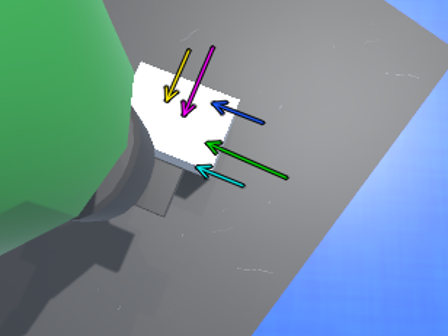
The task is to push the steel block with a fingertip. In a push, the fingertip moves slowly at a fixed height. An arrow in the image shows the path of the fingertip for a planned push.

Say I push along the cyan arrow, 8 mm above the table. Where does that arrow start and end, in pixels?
From (242, 185) to (197, 167)

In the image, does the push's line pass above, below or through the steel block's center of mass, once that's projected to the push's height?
Below it

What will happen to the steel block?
It slides, and turns clockwise by about 10° (seen from above).
